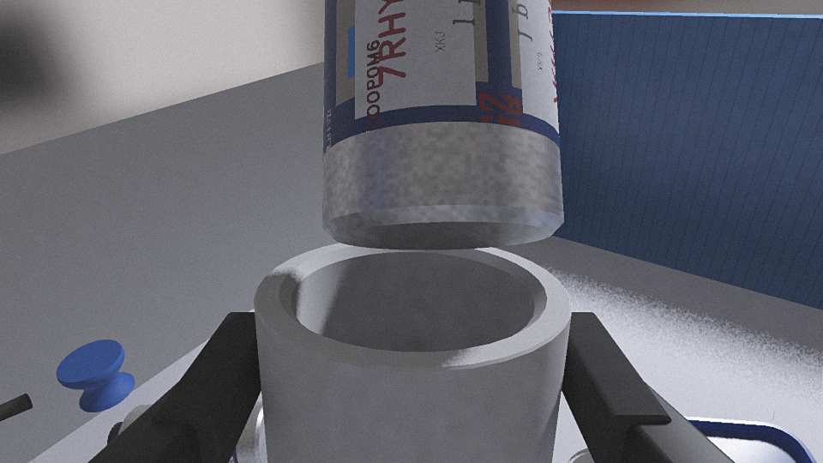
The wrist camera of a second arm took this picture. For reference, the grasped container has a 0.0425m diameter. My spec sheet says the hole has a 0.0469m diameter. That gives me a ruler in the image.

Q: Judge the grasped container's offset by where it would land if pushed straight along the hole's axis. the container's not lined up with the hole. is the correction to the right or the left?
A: to the left
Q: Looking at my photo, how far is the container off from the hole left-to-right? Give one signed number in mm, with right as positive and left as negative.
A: +5 mm
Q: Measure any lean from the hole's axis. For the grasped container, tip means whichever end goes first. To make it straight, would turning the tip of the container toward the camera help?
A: No
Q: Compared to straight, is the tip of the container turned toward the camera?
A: Yes
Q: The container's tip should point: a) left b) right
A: a
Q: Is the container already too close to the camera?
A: Yes
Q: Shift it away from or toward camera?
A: Away
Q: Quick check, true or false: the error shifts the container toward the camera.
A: True
